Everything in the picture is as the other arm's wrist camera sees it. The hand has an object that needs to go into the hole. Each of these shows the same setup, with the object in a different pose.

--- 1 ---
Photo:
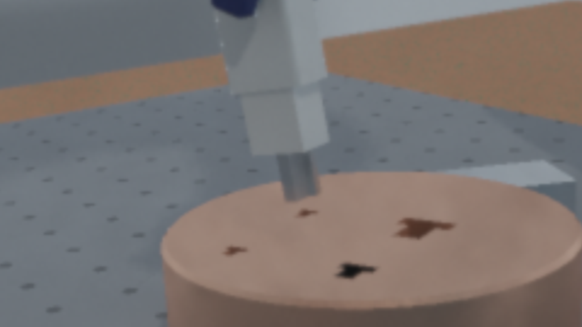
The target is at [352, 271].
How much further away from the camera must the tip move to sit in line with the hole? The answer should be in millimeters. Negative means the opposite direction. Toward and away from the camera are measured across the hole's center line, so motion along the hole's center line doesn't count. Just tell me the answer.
-8.2
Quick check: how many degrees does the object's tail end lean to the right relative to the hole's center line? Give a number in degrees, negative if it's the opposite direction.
-7
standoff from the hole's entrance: 13.6 mm

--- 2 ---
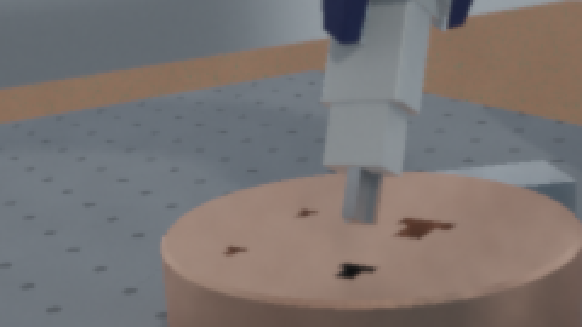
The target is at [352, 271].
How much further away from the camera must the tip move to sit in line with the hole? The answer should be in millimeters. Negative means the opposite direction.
-2.7
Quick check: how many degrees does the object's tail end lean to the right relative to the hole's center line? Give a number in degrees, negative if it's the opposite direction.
+10
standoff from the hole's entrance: 9.7 mm

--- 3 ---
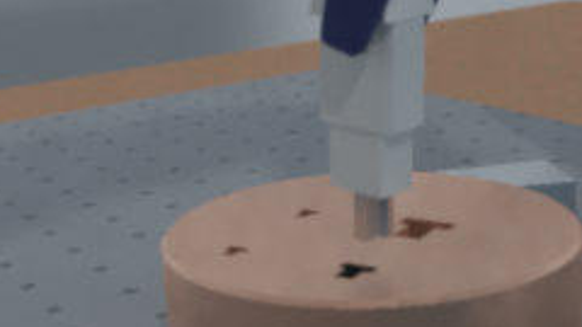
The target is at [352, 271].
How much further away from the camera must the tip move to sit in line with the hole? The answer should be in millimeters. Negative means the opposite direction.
-2.2
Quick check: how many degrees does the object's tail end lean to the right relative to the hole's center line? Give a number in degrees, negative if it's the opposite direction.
+2
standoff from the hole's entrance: 6.6 mm

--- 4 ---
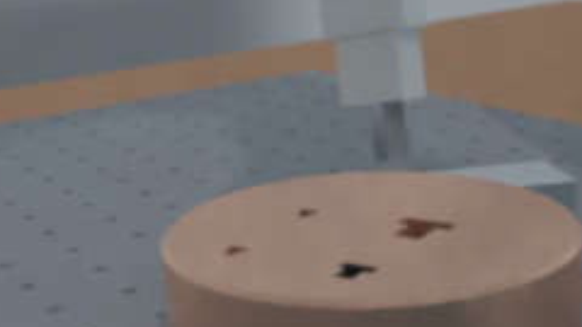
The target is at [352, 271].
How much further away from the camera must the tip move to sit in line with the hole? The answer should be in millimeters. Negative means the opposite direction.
+4.6
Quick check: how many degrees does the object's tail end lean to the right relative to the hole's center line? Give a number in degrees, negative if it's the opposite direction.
-4
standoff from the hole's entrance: 24.7 mm

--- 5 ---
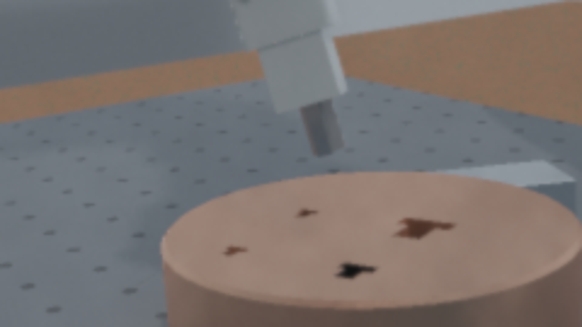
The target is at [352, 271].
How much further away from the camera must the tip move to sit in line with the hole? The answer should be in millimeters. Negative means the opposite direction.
-1.5
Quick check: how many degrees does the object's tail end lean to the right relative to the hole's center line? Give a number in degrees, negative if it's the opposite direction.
-14
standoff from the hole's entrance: 24.5 mm

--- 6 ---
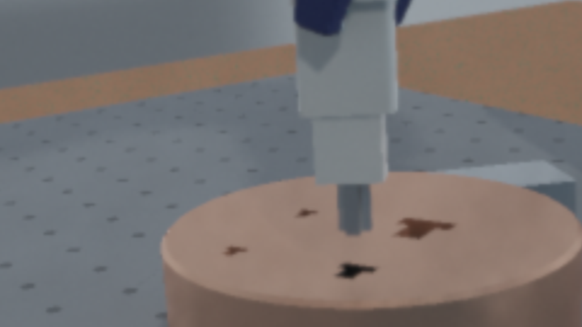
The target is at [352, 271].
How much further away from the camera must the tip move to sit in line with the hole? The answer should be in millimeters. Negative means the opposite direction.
+2.9
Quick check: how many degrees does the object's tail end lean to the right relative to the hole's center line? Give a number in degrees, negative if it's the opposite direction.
0
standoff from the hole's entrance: 9.2 mm

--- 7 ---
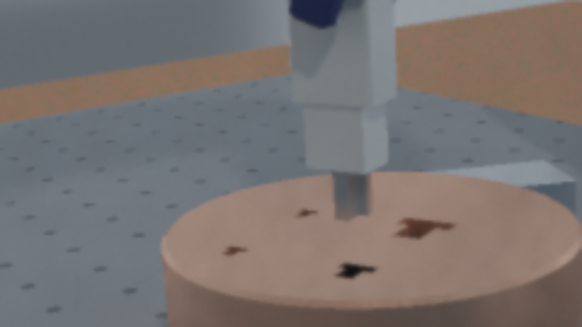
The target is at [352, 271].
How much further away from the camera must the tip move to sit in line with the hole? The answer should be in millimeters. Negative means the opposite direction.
0.0
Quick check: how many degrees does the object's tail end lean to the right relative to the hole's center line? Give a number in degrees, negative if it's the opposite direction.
0
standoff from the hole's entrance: 11.7 mm
